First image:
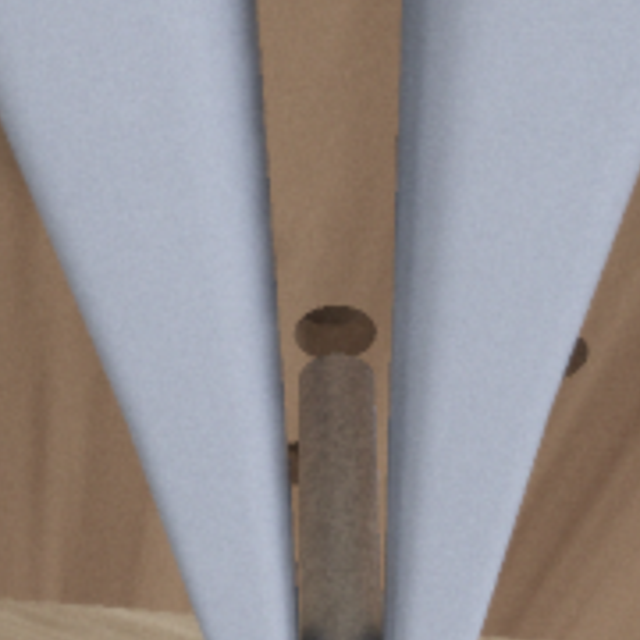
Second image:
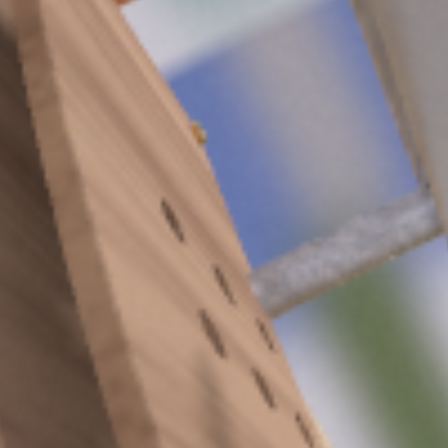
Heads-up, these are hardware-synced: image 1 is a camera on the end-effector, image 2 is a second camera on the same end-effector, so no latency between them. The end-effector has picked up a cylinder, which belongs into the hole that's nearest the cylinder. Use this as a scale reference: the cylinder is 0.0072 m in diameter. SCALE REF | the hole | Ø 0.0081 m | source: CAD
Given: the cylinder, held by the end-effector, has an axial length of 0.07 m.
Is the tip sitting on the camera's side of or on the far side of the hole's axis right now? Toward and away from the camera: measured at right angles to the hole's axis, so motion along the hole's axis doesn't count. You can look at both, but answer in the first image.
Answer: Camera's side

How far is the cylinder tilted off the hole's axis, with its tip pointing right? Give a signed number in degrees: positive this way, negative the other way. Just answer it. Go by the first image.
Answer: 0
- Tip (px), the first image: (336,379)
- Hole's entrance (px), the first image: (335,333)
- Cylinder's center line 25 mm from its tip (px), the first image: (341,618)
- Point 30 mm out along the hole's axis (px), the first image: (340,605)
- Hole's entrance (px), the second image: (212,334)
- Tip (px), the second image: (259,296)
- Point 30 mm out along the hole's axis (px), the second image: (401,238)
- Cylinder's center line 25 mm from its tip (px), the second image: (423,214)
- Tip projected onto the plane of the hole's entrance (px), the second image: (202,326)
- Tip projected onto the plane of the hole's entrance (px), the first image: (334,300)

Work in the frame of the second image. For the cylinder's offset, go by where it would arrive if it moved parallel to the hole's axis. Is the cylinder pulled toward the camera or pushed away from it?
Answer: pulled

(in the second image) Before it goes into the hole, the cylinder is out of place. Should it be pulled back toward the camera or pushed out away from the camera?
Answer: Pushed out
